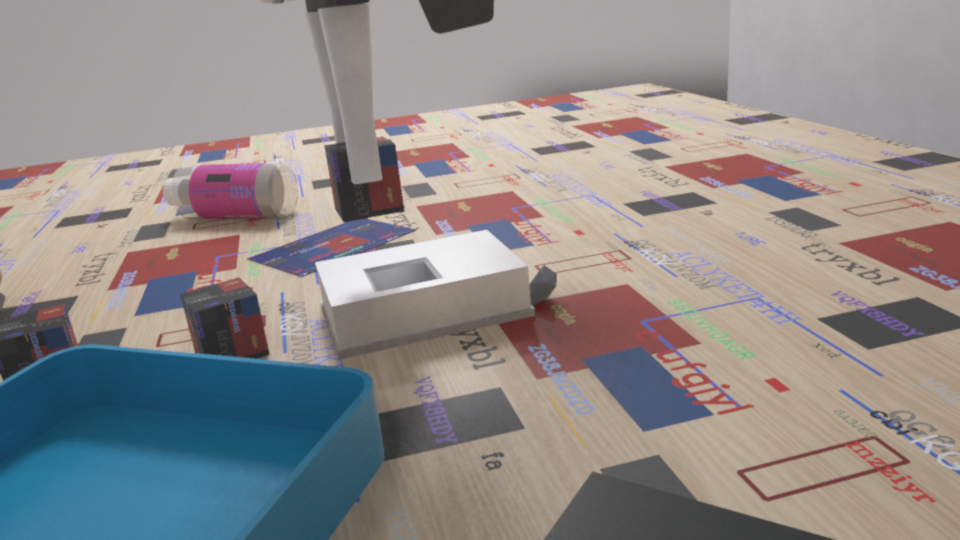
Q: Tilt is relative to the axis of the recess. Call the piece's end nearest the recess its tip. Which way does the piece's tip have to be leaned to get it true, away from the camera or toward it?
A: Away
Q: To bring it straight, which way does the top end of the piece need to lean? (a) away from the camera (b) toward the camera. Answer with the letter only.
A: b
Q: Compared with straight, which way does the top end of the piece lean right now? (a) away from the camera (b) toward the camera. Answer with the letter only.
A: a
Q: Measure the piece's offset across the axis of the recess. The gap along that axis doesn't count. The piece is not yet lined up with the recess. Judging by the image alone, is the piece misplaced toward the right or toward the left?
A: Toward the left
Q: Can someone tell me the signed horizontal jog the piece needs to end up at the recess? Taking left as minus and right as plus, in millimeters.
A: +10 mm
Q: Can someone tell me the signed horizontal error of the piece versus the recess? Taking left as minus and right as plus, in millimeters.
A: -10 mm
